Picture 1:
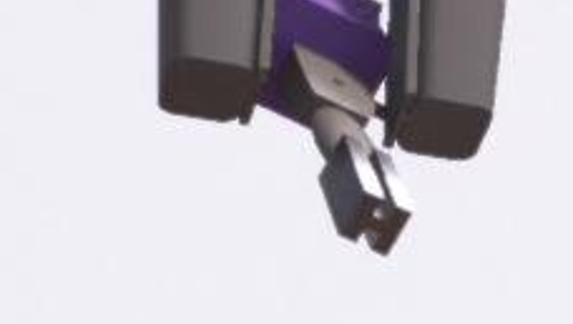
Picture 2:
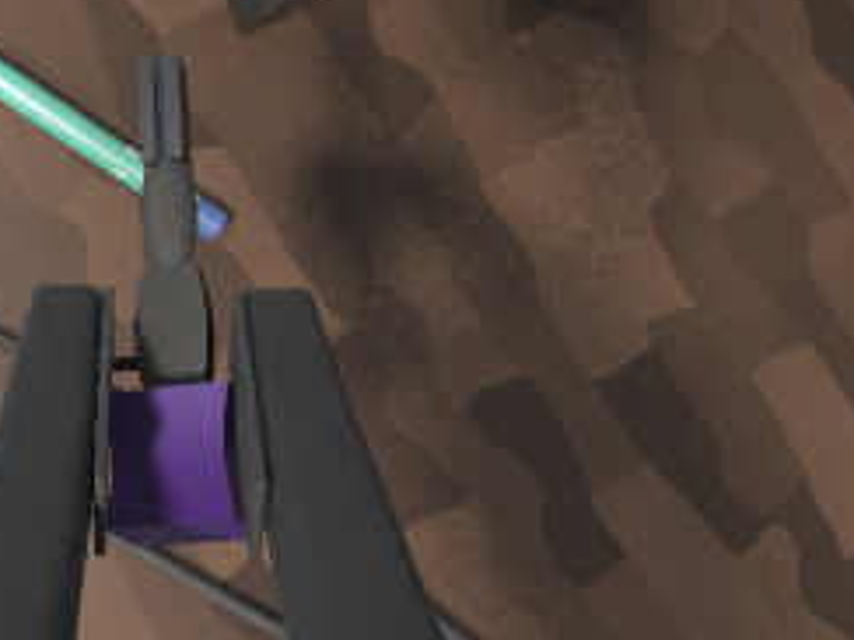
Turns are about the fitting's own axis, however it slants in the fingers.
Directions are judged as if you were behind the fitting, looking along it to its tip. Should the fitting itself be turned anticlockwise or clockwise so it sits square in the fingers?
clockwise

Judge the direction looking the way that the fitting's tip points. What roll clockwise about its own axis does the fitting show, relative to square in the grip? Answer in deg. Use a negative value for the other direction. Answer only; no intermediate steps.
-17

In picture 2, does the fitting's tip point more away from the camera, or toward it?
away
